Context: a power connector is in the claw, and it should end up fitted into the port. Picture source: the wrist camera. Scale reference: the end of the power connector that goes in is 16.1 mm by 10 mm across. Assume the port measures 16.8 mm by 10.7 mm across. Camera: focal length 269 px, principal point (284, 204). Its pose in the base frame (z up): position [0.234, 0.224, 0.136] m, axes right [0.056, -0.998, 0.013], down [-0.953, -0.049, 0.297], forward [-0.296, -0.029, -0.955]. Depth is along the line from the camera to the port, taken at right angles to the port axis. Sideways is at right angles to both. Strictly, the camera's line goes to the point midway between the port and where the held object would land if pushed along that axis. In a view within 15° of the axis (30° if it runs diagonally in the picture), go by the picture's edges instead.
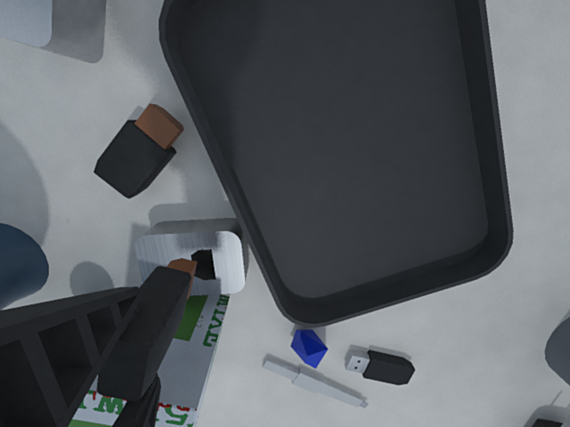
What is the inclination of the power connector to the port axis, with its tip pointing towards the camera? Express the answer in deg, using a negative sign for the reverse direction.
1
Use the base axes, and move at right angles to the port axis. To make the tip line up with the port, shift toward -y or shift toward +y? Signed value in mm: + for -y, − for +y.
2.3
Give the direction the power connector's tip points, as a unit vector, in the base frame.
[0.02, 0.00, -1.00]
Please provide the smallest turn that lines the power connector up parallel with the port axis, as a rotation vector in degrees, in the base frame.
[0, 1, 0]
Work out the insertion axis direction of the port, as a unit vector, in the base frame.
[0.00, 0.00, -1.00]
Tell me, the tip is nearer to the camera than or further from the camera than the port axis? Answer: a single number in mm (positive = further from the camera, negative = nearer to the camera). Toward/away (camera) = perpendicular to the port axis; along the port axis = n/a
-6.2
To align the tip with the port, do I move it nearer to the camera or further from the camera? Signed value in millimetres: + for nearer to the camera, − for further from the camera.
-6.2
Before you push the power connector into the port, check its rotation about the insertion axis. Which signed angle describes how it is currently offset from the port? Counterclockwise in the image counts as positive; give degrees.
-19°
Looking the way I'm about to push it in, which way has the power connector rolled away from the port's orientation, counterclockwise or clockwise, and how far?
Clockwise, 19°.
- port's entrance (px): (203, 265)
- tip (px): (181, 275)
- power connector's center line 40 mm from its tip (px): (127, 362)
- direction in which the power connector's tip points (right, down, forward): [-0.01, -0.32, 0.95]
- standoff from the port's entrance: 22.4 mm
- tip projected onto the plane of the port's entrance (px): (197, 249)
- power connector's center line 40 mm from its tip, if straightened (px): (126, 359)
